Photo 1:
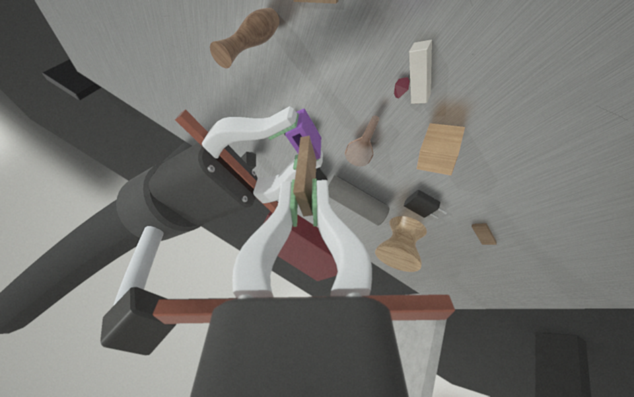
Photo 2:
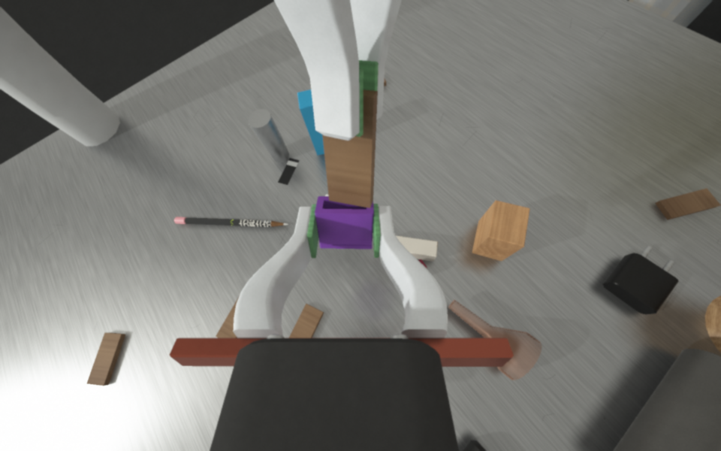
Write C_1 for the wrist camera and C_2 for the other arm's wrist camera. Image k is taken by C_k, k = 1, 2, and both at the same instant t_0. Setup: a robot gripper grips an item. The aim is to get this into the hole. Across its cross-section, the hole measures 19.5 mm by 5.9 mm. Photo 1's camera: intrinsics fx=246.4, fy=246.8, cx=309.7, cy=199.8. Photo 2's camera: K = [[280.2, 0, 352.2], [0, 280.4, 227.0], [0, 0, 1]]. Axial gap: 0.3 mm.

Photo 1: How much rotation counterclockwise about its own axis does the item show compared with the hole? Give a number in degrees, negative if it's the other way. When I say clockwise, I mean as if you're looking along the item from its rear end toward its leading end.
-15
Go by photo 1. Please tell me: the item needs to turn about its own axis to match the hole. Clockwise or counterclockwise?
Counterclockwise
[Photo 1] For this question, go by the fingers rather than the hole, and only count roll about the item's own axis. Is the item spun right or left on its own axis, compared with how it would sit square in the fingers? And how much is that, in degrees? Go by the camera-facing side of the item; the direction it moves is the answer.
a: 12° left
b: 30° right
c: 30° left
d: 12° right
a
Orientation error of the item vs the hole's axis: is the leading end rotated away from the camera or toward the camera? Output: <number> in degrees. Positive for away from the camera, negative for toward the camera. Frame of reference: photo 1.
0
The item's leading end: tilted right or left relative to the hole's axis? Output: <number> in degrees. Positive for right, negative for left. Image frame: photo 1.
0
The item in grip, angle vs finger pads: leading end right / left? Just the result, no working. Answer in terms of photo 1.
Right
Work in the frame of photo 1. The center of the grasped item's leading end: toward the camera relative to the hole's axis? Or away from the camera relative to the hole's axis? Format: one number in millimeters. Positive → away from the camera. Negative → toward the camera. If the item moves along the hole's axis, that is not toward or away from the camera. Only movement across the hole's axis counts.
+0.9
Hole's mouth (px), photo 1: [303, 146]
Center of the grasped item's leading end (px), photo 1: [308, 149]
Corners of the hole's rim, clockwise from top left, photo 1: [291, 136], [299, 132], [314, 156], [307, 159]
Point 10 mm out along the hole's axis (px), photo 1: [302, 156]
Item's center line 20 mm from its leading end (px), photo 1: [306, 169]
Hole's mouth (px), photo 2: [344, 204]
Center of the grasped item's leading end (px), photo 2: [351, 200]
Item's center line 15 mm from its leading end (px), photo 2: [350, 172]
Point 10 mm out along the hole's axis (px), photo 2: [343, 186]
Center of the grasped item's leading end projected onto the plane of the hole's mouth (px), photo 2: [351, 201]
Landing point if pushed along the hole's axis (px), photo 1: [309, 148]
